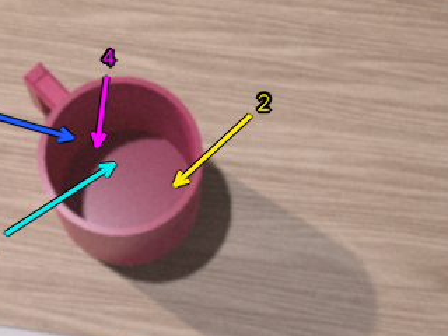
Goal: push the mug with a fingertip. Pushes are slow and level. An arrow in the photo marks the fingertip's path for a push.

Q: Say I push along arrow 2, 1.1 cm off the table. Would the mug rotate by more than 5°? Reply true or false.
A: true
